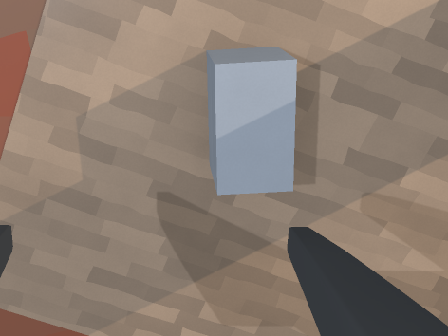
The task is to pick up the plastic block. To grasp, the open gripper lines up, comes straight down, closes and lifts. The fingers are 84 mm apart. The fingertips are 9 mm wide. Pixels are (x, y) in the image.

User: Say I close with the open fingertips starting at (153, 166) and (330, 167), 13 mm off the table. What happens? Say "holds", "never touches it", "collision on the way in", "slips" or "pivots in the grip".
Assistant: holds
